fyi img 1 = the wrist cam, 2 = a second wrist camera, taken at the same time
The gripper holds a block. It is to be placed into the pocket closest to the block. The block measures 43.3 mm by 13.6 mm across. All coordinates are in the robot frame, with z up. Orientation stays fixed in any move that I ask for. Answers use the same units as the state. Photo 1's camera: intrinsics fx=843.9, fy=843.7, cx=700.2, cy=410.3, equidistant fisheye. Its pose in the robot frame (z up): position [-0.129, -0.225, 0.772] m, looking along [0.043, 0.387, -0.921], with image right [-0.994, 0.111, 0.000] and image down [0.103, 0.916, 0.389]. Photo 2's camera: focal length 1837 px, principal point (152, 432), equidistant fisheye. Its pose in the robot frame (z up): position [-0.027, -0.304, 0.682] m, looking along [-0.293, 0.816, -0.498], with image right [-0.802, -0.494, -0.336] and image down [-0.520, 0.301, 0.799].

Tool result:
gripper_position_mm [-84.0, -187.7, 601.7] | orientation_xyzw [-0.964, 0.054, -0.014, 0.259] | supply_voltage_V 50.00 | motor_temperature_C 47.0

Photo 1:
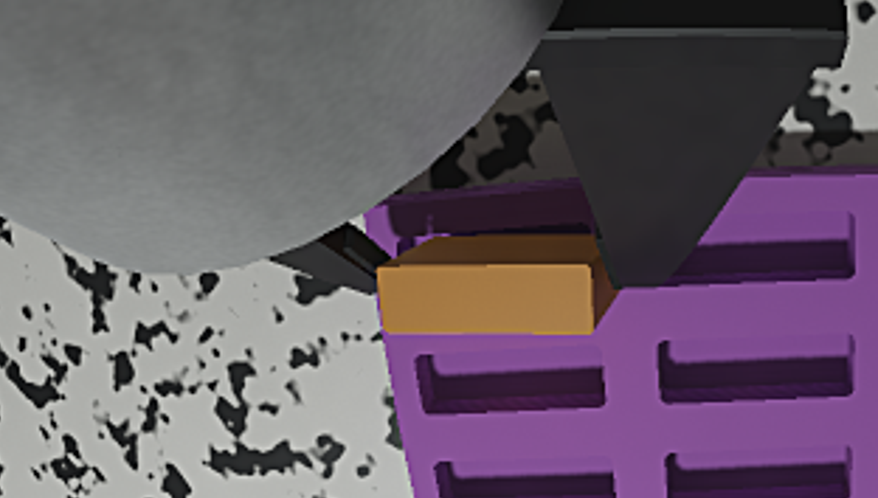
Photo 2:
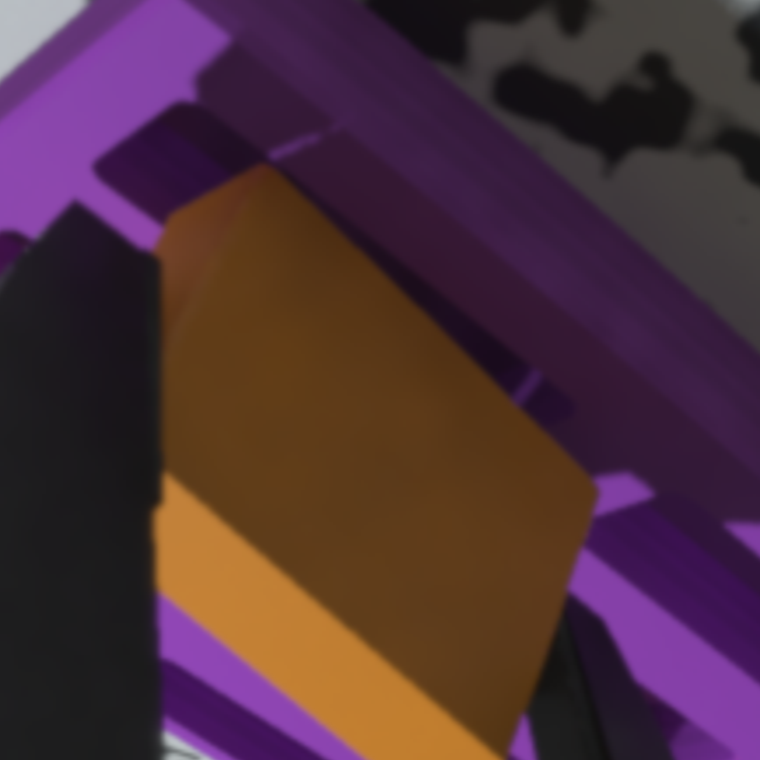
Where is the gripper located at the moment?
[-84.0, -187.7, 601.7]
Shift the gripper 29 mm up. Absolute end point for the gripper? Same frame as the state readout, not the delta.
[-84.0, -187.7, 630.7]
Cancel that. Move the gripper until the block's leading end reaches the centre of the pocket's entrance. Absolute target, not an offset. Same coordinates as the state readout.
[-76.9, -188.5, 599.7]
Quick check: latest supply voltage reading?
50.00 V
